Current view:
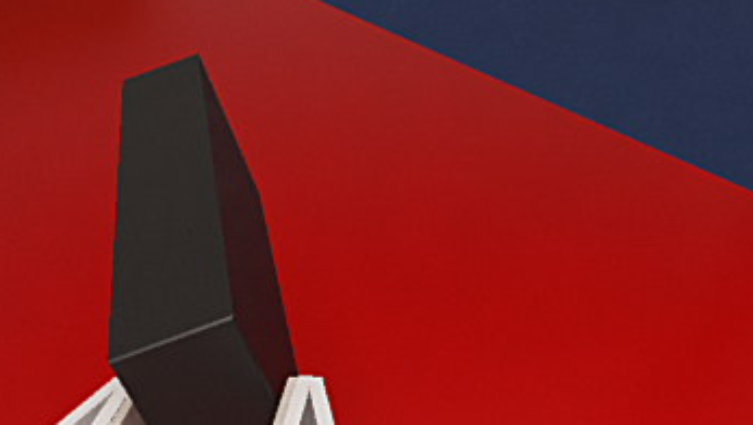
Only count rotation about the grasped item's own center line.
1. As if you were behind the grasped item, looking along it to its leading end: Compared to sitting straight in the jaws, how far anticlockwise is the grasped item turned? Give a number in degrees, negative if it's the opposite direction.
15
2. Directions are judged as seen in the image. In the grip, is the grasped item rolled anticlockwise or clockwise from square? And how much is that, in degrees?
15° anticlockwise
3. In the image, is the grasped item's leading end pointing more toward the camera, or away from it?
Away
